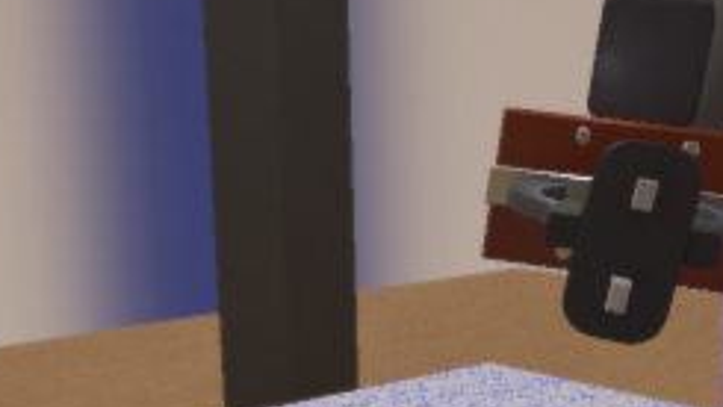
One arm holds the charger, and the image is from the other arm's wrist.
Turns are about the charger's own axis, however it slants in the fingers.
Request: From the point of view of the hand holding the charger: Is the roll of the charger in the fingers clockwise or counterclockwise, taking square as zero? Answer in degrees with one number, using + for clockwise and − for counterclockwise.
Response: -4
